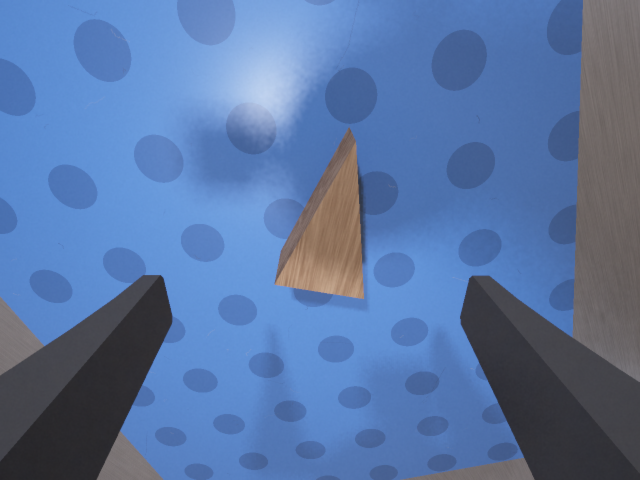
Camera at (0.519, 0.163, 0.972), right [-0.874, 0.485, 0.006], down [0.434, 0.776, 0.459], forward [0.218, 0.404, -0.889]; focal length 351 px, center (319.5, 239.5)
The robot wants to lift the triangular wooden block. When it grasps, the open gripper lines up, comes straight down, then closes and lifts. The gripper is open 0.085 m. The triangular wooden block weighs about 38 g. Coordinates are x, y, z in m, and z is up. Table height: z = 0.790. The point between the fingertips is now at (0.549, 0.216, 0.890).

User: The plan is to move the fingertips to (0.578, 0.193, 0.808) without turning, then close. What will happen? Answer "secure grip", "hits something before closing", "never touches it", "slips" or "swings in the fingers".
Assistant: hits something before closing

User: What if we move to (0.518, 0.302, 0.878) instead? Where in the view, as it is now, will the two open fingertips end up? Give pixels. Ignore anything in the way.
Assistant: (384, 400) and (596, 400)

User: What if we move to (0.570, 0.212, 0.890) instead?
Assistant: (104, 315) and (393, 315)

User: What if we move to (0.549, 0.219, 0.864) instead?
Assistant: (201, 258) and (439, 258)

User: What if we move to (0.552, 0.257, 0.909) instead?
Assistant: (230, 441) and (524, 441)
